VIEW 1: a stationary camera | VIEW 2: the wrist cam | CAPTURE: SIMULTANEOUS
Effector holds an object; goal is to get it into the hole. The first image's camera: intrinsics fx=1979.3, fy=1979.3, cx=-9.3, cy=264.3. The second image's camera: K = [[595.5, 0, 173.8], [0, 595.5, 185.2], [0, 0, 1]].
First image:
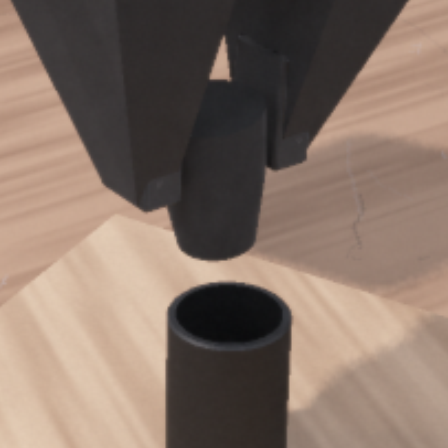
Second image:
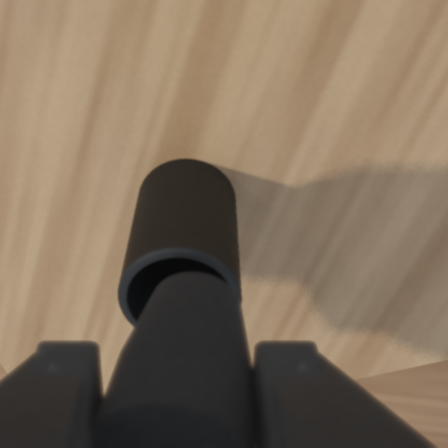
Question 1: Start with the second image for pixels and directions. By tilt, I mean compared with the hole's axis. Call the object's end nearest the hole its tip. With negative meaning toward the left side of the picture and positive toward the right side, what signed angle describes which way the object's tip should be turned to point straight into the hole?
-5°
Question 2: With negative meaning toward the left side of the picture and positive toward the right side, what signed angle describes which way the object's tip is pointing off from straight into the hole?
+5°
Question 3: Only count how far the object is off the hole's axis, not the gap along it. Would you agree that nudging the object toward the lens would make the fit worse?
Yes
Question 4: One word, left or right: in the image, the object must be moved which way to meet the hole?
left
